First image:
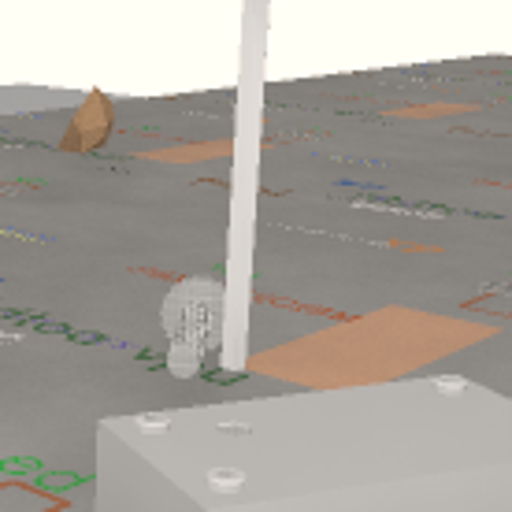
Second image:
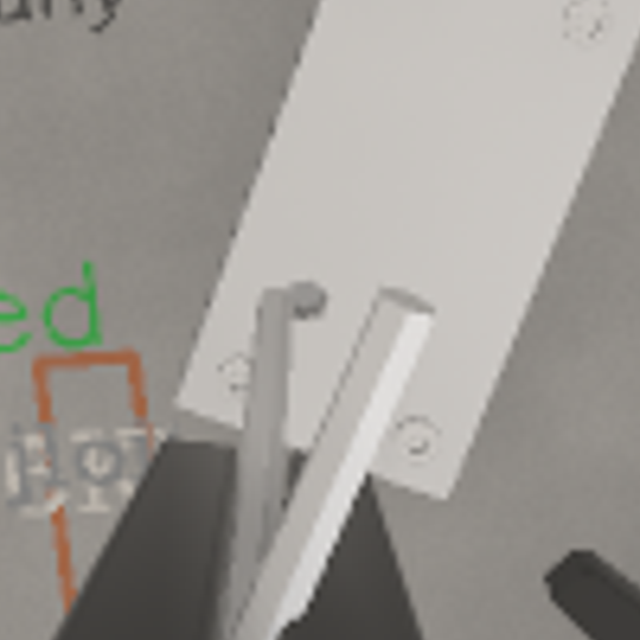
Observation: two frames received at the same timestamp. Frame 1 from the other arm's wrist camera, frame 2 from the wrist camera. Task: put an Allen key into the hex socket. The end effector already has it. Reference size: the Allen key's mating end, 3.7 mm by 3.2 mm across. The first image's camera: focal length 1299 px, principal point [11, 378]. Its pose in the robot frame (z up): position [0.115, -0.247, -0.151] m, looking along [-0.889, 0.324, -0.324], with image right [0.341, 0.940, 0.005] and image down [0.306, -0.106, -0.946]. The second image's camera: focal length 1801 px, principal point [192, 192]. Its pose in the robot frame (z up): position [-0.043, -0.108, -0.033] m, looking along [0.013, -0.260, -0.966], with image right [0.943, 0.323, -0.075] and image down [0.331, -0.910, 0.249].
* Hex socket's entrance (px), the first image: [234, 428]
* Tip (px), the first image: [233, 367]
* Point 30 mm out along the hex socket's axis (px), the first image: [248, 204]
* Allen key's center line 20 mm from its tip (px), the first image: [242, 219]
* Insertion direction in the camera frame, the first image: [0.00, 0.95, 0.32]
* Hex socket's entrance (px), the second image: [305, 301]
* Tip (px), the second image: [276, 301]
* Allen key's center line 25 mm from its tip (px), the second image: [267, 390]
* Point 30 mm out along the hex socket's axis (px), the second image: [300, 406]
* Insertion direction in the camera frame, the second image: [0.07, -0.25, 0.97]
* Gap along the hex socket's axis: 0.72 cm
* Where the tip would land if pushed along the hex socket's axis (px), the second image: [278, 280]
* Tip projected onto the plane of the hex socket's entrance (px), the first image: [229, 418]

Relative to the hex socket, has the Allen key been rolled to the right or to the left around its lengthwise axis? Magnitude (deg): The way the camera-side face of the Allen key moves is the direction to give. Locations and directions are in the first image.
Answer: Unclear from this view: somewhere between 31° left and 12° right. A closer look or another angle would help.

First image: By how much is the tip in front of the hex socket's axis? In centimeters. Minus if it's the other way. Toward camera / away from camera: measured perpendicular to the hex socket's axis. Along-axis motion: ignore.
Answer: -0.36

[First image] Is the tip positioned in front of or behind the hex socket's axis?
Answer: Behind

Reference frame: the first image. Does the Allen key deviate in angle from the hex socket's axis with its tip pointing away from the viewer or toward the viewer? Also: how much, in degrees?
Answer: 0°

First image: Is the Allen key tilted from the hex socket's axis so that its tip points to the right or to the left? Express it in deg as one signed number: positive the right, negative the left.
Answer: 0
